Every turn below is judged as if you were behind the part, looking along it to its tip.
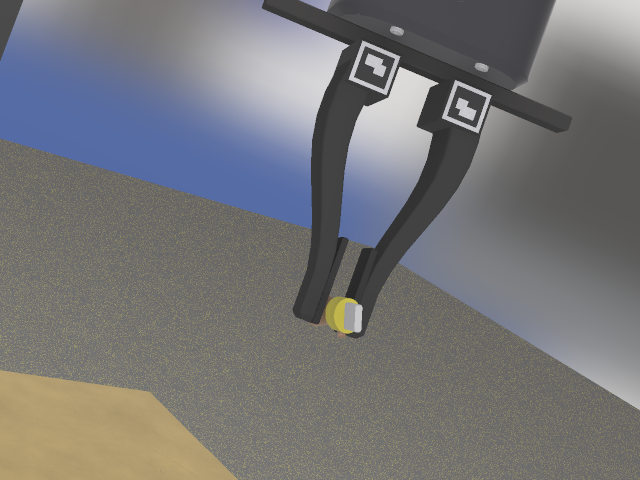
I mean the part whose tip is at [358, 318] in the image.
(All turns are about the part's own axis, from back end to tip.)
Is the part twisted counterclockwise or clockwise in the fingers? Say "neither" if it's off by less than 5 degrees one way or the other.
Clockwise
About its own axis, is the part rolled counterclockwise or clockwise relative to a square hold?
Clockwise
